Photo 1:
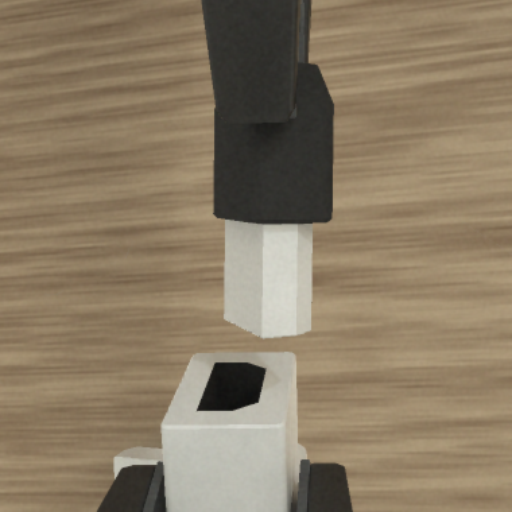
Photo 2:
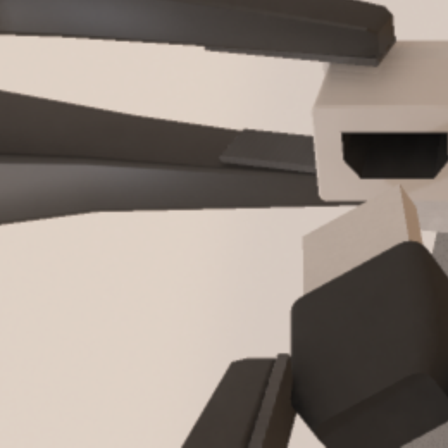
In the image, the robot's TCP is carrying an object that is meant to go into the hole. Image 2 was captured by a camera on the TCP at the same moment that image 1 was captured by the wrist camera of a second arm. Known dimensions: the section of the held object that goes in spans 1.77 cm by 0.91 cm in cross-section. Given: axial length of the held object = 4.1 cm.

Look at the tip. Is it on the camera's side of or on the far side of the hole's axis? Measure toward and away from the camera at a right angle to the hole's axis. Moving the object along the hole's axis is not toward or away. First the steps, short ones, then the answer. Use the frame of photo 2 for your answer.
Photo 2: tip at [365, 228], hole at [396, 155]
Photo 1: tip at [268, 326], hole at [234, 385]
Let g be the gap along the axis, d the offset away from photo 2's camera, and s the offset to the right in photo 2
s ≈ -2.2 mm
In photo 2 it looks 12.4 mm out along the axis: 0.54 g + 0.84 d + 0.01 s = 12.4
In photo 1 it looks 8.5 mm out along the axis: 0.9 g - 0.17 d + 0.4 s = 8.5
Solving: g = 11.8 mm, d = 7.2 mm
Final answer: Far side
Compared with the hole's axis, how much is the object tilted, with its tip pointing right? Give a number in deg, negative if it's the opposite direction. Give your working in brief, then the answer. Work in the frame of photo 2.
Tip at [365, 228]
30 mm back along its center line: [379, 360]
If it were straight, that would be at [333, 360]
The difference has a component of 44.9 px right
At about 7.43 px/mm, that's 44.9 / 7.43 = 6.0 mm
Its tail end leans asin(6.0 / 30) = 12° that way, so its tip points left
Final answer: -12
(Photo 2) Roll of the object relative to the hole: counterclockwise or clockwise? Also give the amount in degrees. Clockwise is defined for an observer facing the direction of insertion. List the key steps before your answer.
Across its tip, its midline runs from [317, 254] to [413, 202]
Matched to the hole, that would run from [309, 235] to [420, 221]
So it's rolled about 27° counterclockwise
Final answer: Counterclockwise, 27°
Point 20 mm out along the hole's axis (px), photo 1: [229, 269]
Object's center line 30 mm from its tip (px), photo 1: [271, 137]
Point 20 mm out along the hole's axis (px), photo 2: [380, 225]
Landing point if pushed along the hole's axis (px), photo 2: [375, 187]
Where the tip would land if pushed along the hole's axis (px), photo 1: [271, 395]
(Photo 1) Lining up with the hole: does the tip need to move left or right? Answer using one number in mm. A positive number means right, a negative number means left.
-5.9
